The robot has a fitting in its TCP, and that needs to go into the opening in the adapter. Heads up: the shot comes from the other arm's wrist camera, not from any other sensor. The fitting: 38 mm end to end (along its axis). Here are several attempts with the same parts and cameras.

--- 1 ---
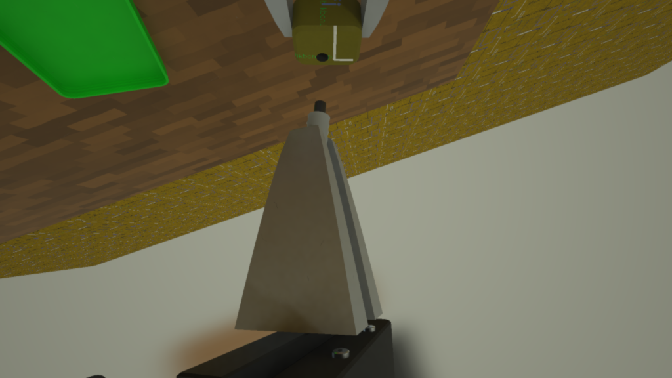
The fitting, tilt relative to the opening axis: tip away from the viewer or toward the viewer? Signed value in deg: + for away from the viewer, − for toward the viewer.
0
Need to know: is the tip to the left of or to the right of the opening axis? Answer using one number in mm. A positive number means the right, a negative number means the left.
-0.8
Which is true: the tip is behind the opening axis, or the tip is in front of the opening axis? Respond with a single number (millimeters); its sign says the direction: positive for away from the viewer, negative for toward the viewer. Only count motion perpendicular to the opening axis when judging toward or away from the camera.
-2.9
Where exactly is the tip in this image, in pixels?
(320, 103)
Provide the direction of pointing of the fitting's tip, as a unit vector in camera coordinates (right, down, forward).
[0.09, -0.96, 0.28]

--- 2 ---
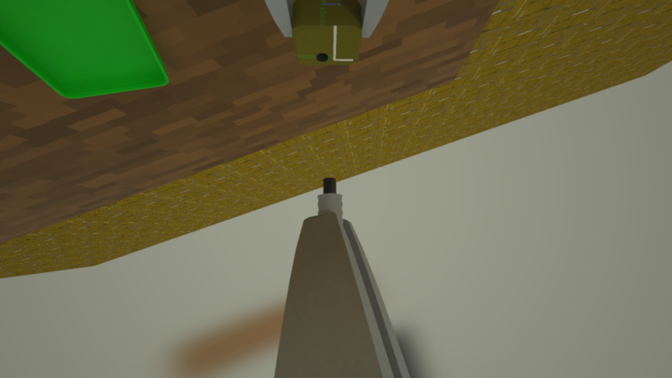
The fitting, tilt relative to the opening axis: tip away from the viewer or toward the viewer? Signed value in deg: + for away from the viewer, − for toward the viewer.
-3
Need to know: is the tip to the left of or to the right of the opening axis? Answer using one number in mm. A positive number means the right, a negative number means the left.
2.8
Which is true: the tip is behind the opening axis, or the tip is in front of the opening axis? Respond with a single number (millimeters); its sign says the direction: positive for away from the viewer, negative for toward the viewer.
-6.3
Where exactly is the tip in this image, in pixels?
(329, 179)
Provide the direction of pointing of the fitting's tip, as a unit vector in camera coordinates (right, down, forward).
[-0.03, -0.97, 0.23]

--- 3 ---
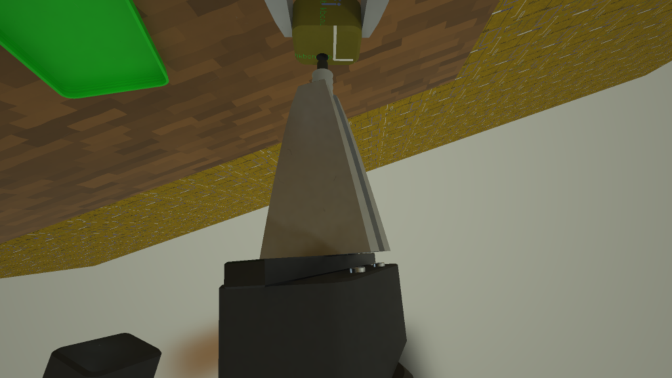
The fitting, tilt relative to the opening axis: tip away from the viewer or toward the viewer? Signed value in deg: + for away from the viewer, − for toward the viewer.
0
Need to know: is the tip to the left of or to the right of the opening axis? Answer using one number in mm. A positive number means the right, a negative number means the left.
0.0
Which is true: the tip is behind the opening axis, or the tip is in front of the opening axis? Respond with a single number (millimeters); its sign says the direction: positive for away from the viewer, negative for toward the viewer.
0.2
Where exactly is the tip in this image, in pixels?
(322, 63)
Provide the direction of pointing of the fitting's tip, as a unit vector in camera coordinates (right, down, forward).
[-0.01, -0.96, 0.28]

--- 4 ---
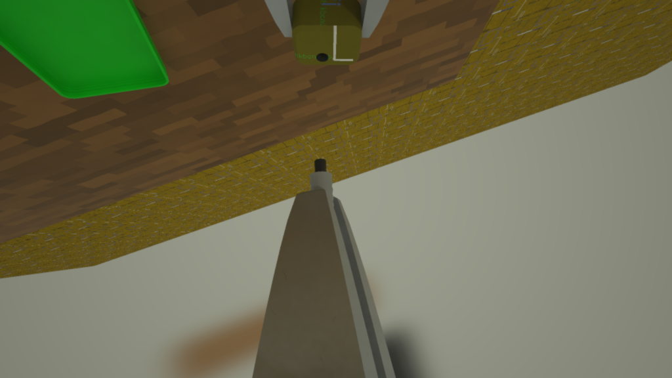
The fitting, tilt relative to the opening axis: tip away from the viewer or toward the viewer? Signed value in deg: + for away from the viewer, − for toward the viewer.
1
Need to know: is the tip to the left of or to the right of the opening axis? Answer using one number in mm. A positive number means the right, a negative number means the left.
-0.9
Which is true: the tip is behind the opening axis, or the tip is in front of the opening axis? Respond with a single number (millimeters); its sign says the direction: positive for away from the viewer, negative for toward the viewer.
3.1
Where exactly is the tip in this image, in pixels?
(320, 160)
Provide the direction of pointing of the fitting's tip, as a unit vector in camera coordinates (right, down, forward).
[-0.06, -0.95, 0.29]

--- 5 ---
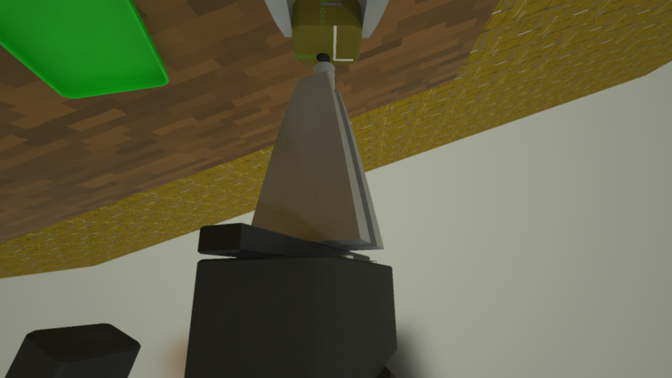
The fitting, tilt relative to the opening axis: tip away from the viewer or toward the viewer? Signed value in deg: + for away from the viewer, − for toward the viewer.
2
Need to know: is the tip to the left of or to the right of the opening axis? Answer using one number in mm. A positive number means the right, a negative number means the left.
1.0
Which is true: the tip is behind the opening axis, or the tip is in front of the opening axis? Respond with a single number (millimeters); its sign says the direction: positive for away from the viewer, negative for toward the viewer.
-0.4
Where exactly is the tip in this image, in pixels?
(324, 57)
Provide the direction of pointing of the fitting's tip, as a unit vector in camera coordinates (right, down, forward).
[0.00, -0.95, 0.32]

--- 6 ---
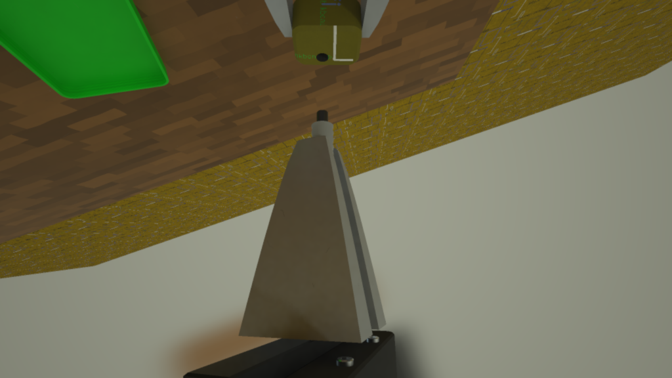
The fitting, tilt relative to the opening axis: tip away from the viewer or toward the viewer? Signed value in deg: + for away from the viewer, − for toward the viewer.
0
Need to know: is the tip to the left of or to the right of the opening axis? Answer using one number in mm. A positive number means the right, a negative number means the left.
0.0
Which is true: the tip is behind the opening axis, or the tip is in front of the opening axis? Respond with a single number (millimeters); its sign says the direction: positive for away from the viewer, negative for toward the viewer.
0.0
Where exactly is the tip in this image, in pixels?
(322, 112)
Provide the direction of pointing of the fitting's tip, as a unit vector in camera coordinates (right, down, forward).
[-0.01, -0.96, 0.29]

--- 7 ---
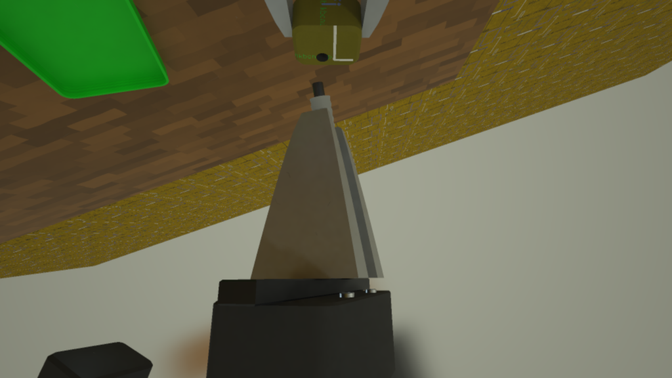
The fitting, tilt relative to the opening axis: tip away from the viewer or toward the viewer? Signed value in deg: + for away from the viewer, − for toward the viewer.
-23
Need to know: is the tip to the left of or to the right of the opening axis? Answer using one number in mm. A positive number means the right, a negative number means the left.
-2.2
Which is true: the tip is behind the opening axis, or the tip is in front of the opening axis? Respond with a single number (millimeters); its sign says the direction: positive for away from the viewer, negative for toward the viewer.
1.4
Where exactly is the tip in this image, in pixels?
(317, 83)
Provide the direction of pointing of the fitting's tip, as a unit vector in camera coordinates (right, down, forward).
[-0.16, -0.98, -0.12]
